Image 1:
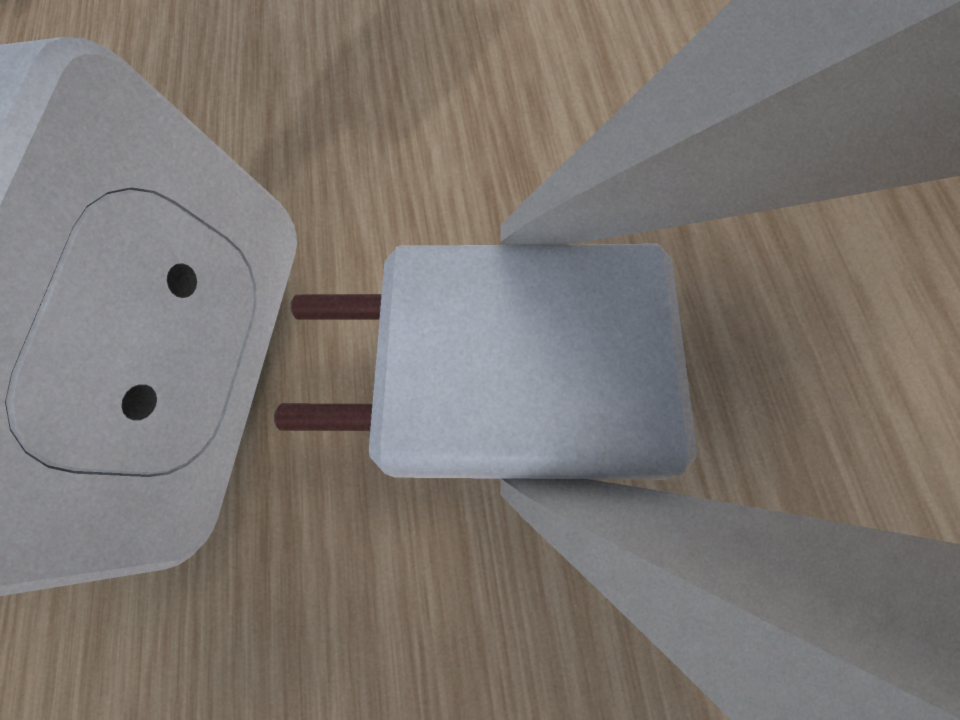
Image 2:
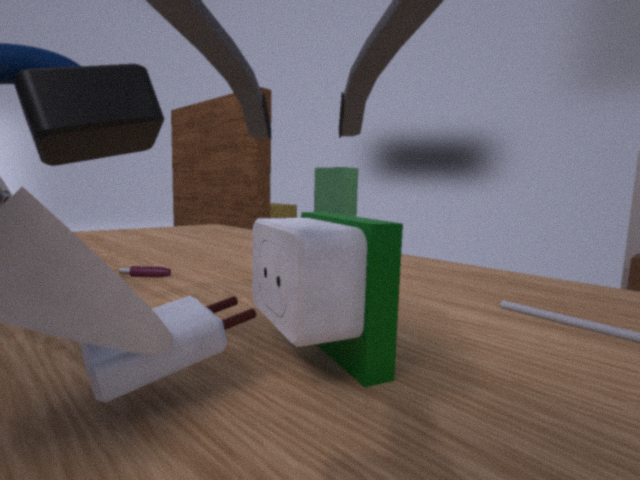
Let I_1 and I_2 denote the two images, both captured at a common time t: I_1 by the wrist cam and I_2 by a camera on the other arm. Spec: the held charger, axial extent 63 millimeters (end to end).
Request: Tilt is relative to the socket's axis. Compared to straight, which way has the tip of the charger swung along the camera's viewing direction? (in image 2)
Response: Away from the camera
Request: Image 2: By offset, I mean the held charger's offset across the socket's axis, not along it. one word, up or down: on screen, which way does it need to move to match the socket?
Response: up
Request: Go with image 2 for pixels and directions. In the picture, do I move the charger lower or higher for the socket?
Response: Move it higher in the picture.
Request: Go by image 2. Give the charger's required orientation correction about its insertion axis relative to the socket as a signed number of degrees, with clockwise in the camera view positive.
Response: -3°
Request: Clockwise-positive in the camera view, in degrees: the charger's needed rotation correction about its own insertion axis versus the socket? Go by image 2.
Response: -3°
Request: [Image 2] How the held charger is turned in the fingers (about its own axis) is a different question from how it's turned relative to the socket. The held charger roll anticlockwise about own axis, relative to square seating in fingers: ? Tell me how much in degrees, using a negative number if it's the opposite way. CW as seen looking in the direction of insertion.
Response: -18
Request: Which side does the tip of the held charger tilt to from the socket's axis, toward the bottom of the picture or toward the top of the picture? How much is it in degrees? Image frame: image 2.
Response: Up, 14°
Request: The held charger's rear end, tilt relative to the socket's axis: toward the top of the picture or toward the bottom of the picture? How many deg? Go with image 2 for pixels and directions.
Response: Down, 14°
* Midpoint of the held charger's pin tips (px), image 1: x=287, y=359
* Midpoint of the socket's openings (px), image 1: x=161, y=339
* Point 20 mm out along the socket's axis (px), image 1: x=274, y=353
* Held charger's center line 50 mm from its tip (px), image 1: x=592, y=359
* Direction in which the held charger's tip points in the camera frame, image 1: [-1.00, 0.00, 0.03]
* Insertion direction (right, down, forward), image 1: [-0.95, -0.10, 0.28]
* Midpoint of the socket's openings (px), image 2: x=271, y=276
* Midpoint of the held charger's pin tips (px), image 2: x=245, y=306
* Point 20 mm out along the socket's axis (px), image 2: x=227, y=280
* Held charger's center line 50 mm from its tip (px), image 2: x=124, y=352
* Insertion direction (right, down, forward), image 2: [0.90, -0.03, 0.43]
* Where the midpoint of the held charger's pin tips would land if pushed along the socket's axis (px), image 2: x=272, y=303
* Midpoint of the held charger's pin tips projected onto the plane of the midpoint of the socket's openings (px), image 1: x=225, y=352
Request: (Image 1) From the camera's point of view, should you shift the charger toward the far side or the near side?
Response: The near side
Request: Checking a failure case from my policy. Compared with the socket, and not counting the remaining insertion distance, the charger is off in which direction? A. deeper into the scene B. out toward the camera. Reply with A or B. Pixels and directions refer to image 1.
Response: A
